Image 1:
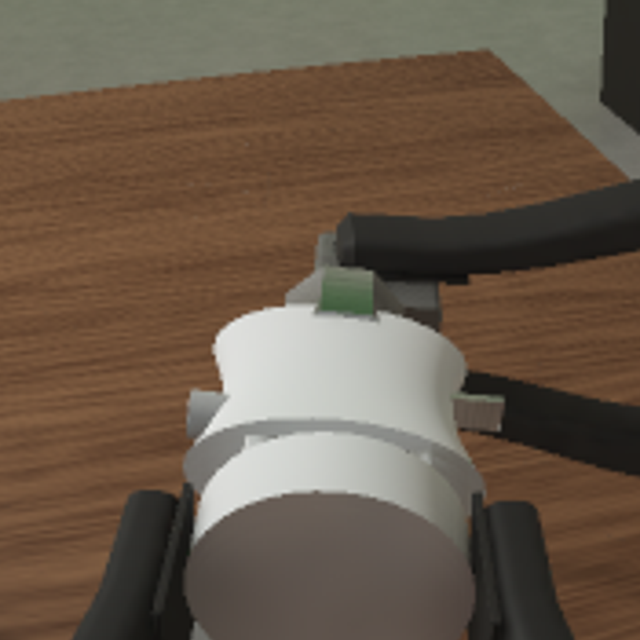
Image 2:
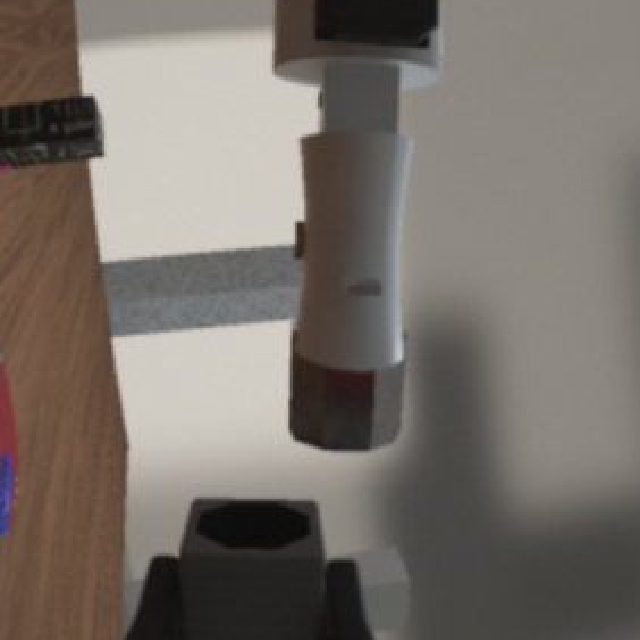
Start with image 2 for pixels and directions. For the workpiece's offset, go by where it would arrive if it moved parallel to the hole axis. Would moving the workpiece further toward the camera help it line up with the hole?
Yes
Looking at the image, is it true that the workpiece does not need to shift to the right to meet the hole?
Yes
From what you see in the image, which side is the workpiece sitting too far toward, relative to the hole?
The right
